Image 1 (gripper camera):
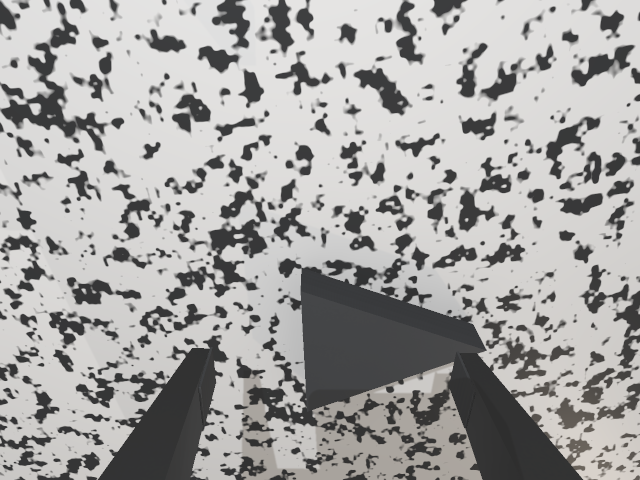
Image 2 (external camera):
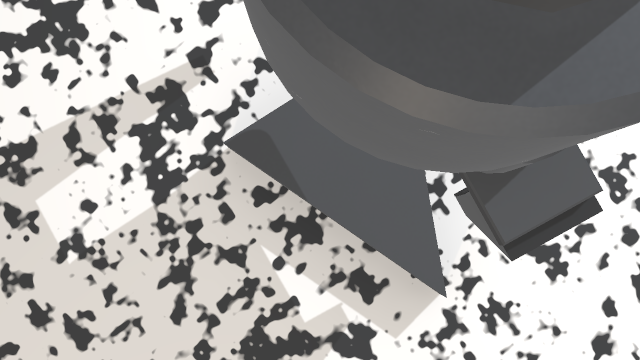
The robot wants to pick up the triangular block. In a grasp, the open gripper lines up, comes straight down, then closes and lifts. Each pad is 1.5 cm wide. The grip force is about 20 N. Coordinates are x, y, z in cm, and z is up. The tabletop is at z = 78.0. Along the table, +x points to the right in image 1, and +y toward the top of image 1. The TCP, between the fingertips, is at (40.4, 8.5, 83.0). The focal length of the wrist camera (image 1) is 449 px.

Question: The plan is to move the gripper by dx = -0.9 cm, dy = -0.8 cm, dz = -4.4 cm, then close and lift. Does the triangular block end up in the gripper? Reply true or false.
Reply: false

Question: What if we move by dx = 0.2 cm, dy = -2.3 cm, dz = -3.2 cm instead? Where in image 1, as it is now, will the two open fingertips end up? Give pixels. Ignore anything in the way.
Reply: (241, 354) and (428, 358)

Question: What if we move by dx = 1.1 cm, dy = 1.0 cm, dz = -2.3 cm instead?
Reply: (257, 298) and (469, 302)
